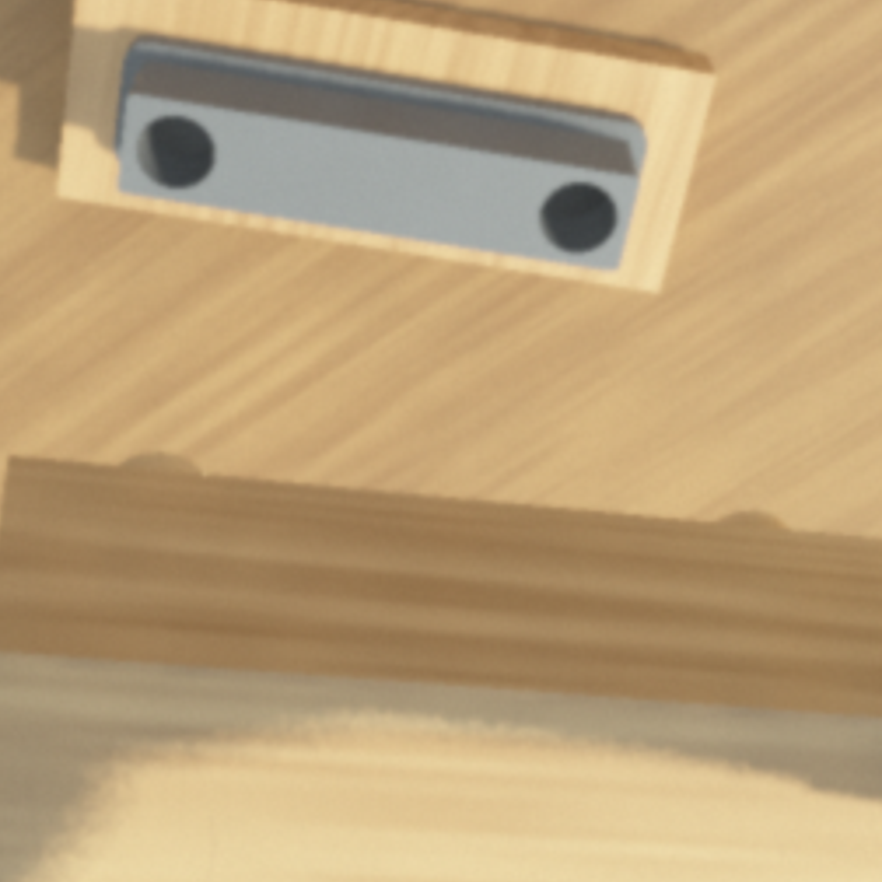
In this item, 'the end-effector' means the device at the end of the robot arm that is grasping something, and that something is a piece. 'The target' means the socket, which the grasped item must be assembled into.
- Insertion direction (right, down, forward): [0.00, -0.45, 0.89]
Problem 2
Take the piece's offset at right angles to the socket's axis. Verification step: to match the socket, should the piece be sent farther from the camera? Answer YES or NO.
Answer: YES
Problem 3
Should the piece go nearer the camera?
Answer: No
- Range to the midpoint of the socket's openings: 19.6 cm
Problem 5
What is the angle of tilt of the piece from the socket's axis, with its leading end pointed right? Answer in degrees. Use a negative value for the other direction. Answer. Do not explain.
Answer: -7.3
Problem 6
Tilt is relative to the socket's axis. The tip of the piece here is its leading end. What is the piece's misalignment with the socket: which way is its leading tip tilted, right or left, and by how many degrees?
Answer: Left, 7.3 degrees
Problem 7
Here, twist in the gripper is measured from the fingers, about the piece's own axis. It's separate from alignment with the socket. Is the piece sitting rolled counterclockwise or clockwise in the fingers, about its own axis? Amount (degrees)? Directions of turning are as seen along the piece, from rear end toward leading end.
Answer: Clockwise, 13.9 degrees
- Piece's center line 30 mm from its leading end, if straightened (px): (467,818)
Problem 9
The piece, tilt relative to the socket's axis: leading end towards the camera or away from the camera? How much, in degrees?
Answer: Away, 1.9 degrees
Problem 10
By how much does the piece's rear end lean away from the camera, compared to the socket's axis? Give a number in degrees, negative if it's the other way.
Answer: -1.9
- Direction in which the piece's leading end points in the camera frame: [-0.13, -0.42, 0.90]
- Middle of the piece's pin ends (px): (458,525)
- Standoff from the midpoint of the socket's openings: 69.0 mm
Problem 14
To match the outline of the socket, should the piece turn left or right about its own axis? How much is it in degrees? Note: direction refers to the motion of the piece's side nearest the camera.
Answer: Left, 0.8 degrees
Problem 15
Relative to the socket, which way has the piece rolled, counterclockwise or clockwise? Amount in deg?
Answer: Clockwise, 0.8 degrees
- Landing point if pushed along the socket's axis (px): (446,159)
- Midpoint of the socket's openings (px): (378,185)
